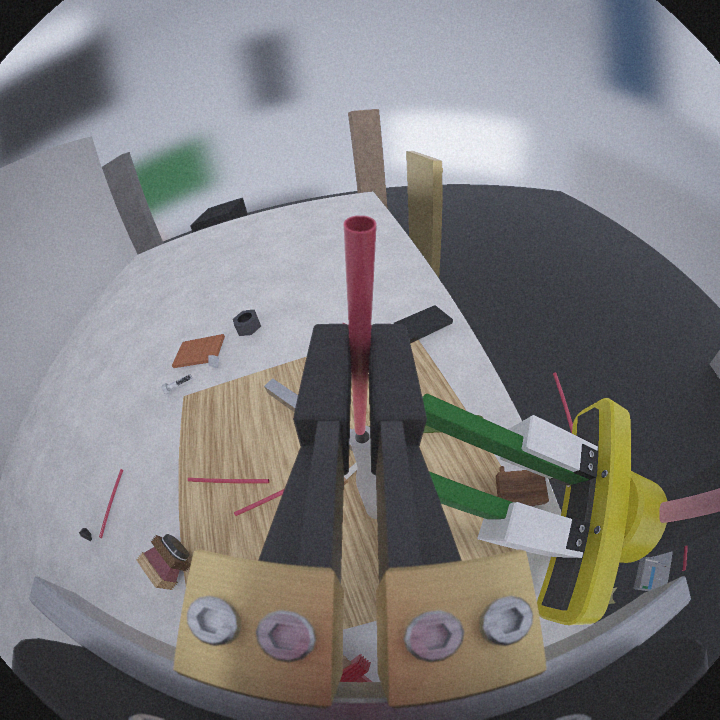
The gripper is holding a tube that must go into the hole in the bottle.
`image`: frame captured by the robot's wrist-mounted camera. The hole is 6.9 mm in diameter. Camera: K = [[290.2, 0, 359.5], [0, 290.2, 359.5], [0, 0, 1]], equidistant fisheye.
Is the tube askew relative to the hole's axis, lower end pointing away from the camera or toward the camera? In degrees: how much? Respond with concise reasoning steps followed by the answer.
If it were straight, the tube would be seen about 30° from end-on
It's seen about 16° from end-on
Its back end leans 30 - 16 = 14° toward the camera, so its lower end points away from the camera
=> Away, 14°
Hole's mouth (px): (362, 436)
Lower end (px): (360, 429)
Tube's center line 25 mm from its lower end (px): (360, 410)
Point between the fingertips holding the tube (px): (359, 355)
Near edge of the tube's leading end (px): (360, 434)
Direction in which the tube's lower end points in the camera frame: [0.00, 0.49, 0.87]
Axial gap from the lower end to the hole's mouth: 10.2 mm
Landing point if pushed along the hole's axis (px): (362, 440)
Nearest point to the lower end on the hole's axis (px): (360, 426)
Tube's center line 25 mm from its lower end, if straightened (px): (352, 396)
